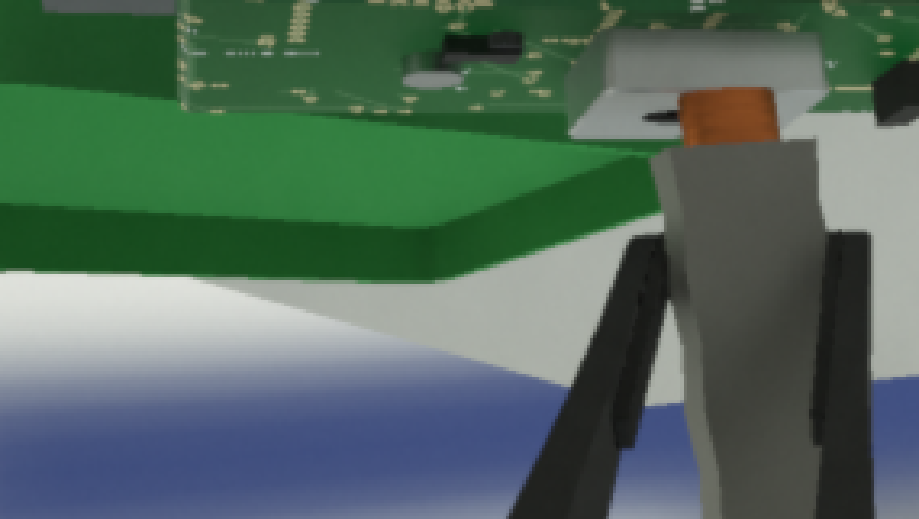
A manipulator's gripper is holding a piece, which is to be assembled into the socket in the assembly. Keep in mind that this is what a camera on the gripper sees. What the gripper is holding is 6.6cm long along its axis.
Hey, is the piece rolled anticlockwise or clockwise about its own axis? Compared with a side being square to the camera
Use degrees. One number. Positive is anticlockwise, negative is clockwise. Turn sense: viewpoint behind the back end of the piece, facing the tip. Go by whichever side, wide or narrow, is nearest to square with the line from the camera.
-23
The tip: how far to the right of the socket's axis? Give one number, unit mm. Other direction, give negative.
3.3
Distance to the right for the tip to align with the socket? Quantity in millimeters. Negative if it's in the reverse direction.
-3.3
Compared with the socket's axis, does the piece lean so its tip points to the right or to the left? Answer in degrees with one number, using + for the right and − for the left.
-3
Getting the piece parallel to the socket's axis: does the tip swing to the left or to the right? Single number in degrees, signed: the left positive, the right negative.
-3
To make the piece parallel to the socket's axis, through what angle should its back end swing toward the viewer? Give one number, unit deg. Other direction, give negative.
4
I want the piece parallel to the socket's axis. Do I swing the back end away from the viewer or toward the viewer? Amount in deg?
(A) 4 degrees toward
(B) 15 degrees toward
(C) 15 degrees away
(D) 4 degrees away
A
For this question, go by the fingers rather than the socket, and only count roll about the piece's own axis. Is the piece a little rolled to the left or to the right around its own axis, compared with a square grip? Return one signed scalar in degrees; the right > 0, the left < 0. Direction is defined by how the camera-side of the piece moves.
29
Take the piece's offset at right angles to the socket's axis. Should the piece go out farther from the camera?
Yes
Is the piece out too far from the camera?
No
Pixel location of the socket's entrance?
(697, 116)
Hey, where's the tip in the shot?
(725, 92)
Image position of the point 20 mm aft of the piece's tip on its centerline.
(752, 280)
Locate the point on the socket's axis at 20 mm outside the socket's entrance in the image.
(713, 293)
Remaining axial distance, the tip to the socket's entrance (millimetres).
0.5 mm
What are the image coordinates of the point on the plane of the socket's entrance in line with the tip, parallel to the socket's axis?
(725, 87)
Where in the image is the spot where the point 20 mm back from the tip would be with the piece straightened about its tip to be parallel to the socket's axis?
(743, 279)
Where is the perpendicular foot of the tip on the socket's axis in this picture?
(697, 121)
